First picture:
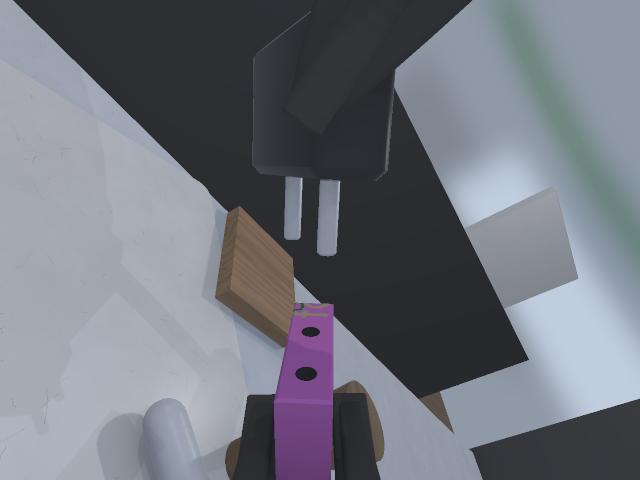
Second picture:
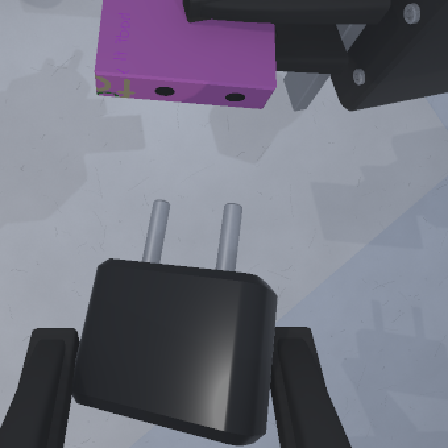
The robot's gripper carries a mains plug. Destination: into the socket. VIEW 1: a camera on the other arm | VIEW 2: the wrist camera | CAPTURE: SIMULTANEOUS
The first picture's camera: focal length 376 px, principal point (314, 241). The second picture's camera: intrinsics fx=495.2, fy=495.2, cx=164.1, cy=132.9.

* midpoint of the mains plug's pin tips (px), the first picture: (307, 246)
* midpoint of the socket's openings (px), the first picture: (308, 350)
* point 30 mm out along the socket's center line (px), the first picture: (309, 245)
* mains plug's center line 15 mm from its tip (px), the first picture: (310, 183)
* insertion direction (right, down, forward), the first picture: [-0.01, 0.95, 0.31]
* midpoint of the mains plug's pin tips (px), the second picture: (196, 203)
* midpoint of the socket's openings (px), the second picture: (200, 94)
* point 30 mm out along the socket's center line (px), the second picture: (197, 204)
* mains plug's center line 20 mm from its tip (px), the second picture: (183, 286)
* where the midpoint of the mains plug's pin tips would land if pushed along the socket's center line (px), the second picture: (199, 95)
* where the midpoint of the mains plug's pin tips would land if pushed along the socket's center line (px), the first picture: (307, 350)
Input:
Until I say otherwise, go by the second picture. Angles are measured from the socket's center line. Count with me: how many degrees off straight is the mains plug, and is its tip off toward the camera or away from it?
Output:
2 degrees, away from the camera.
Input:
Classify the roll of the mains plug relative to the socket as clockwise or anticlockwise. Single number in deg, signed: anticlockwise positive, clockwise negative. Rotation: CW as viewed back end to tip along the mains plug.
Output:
30
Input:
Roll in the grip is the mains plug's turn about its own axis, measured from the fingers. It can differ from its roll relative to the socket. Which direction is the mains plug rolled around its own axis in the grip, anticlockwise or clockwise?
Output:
anticlockwise
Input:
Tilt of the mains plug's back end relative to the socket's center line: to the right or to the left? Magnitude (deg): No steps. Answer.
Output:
left, 7°
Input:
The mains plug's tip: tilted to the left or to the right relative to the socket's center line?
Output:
right
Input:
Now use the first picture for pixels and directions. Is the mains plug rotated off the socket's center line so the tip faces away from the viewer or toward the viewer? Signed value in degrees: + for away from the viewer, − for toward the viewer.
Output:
-7
